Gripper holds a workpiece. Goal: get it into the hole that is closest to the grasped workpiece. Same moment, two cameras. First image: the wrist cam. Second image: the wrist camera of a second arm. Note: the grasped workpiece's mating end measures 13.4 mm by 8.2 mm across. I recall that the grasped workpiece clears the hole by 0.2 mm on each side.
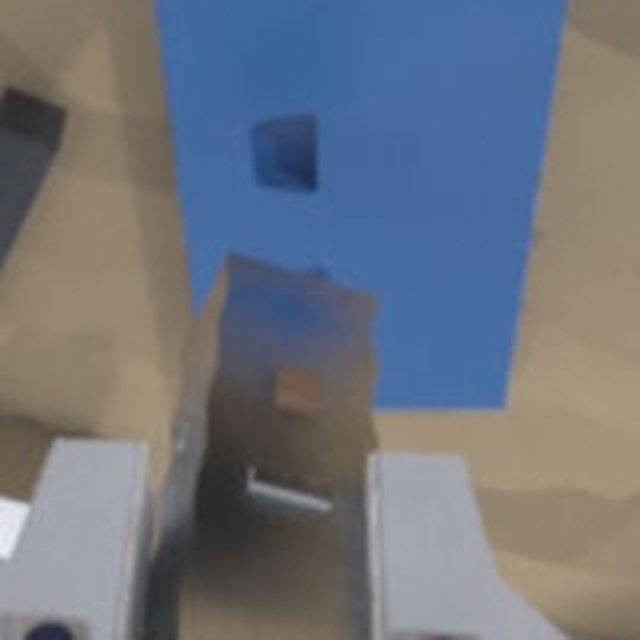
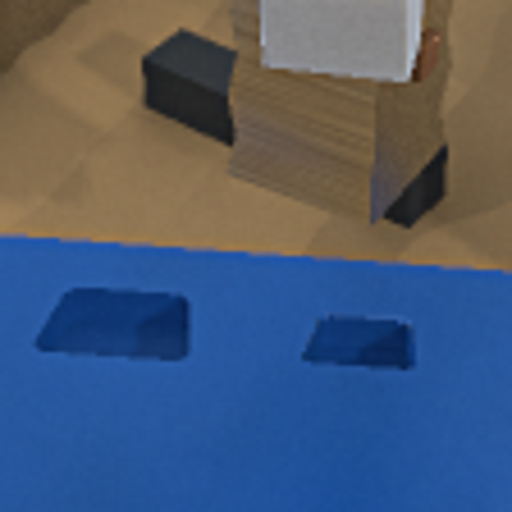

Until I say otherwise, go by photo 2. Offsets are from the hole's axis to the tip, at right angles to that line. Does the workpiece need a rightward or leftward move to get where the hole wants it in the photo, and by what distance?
Rightward, 3 mm
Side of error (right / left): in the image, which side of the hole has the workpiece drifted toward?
Left
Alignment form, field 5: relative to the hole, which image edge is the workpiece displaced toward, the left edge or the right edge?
Left edge
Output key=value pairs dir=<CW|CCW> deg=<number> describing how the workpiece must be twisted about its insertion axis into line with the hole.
dir=CCW deg=22
